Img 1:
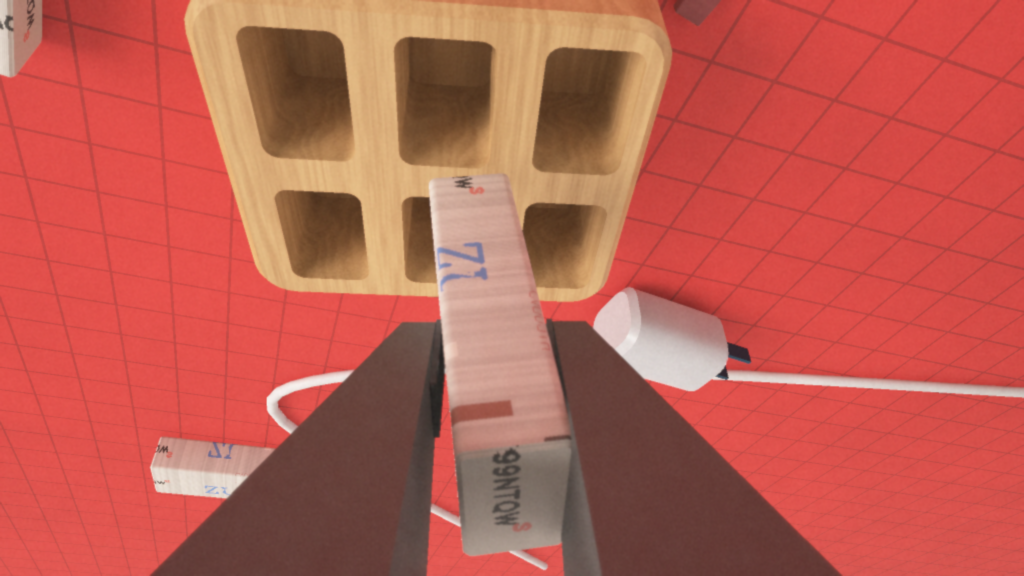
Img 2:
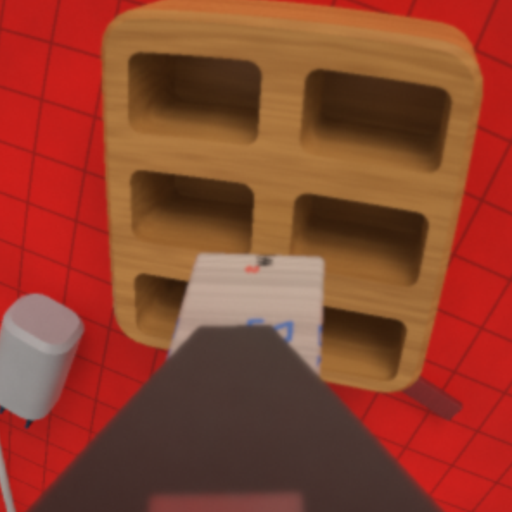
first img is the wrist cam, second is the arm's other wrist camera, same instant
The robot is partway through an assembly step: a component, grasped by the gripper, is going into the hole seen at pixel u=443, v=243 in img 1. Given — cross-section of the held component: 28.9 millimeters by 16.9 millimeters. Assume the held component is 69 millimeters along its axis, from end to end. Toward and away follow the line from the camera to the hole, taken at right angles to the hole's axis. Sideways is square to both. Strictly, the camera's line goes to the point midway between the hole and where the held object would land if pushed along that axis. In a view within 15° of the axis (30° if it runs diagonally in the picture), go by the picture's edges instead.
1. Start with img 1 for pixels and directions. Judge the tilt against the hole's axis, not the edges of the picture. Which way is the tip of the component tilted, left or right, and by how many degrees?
Left, 6.2 degrees
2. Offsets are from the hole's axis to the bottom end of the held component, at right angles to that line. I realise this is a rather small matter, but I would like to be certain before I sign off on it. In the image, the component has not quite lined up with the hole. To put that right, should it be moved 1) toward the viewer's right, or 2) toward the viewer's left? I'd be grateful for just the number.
2
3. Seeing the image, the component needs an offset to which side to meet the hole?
The left
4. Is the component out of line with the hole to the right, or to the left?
right
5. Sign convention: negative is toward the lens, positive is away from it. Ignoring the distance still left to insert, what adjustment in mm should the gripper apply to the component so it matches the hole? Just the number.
23.1
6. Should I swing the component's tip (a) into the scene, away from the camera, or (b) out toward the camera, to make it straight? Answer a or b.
b
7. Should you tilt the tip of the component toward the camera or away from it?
toward
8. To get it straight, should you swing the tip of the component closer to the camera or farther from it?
closer
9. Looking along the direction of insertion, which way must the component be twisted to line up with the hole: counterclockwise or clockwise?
clockwise
